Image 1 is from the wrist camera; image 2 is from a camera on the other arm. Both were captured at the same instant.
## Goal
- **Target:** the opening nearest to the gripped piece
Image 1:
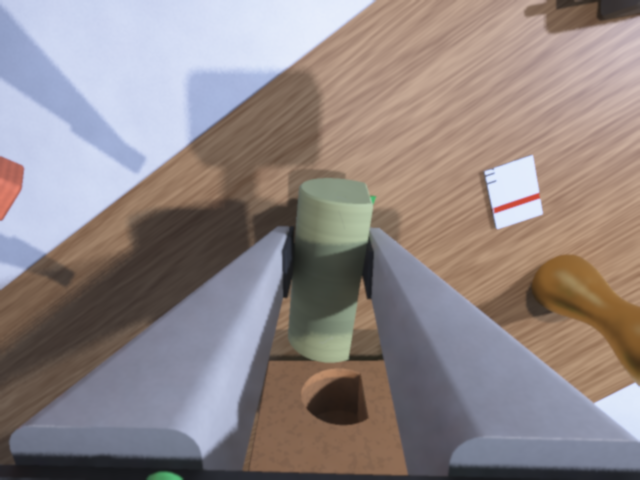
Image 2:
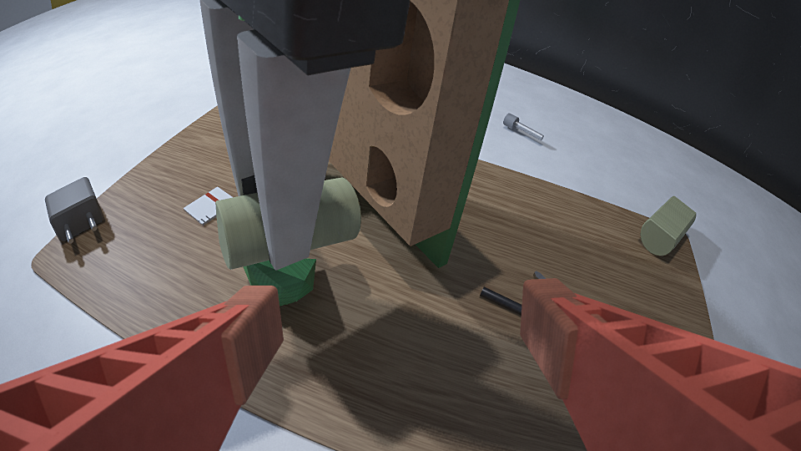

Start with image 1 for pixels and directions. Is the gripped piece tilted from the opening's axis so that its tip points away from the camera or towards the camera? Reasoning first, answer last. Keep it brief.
Tip at [325, 337]
50 mm back along its center line: [339, 229]
If it were straight, that would be at [326, 224]
The difference has a component of 3.3 px towards the camera
At about 0.75 px/mm, that's 3.3 / 0.75 = 4.4 mm
Its tail end leans asin(4.4 / 50) = 5° that way, so its tip points away from the camera
Final answer: Away
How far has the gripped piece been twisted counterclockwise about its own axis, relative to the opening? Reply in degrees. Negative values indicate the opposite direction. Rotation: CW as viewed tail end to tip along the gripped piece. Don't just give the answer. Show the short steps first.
Across its tip, its midline runs from [297, 334] to [353, 339]
Matched to the opening, that would run from [297, 335] to [353, 339]
So it's rolled about 2° clockwise
Final answer: -2
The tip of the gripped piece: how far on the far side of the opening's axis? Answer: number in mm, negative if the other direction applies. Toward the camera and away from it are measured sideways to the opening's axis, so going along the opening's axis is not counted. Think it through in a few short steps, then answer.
Image 1: tip at [325, 337], opening at [340, 394]
Image 2: tip at [346, 208], opening at [378, 176]
Let g be the gap along the axis, d the offset away from image 1's camera, and s the offset to the right in image 1
s ≈ -7.1 mm
In image 1 it looks 22.2 mm out along the axis: 0.76 g + 0.65 d + 0.02 s = 22.2
In image 2 it looks 10.3 mm across the axis (down is positive): 0.69 d - 0.72 s = 10.3
Solving: g = 23.0 mm, d = 7.5 mm
Final answer: 7.5
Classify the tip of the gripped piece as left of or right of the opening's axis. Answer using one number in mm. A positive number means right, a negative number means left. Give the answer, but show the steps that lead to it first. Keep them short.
Tip at [325, 337], opening at [340, 394]
Gap along the axis ≈ 23.1 mm
Pushed straight in, it lands at [324, 381]
Its miss has a component of 16.3 px left
Scale that way ≈ 2.28 px/mm
Offset = 16.3 / 2.28 = 7.1 mm
Final answer: -7.1
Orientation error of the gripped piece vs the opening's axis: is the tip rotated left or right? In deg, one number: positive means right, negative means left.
-5
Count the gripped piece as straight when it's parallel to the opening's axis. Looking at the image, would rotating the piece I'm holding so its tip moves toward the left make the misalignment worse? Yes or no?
Yes
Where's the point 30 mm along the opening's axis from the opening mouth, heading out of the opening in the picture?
[342, 333]
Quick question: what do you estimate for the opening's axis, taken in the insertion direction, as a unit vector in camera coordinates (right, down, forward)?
[-0.01, 0.95, 0.32]
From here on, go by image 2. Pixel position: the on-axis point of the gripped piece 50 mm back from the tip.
[252, 228]
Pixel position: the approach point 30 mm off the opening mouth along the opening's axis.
[328, 193]
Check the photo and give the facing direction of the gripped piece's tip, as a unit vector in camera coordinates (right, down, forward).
[0.83, -0.20, 0.52]
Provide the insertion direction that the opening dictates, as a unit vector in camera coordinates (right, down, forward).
[0.80, -0.33, 0.50]
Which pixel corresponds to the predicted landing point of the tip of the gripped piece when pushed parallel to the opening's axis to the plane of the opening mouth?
[383, 195]
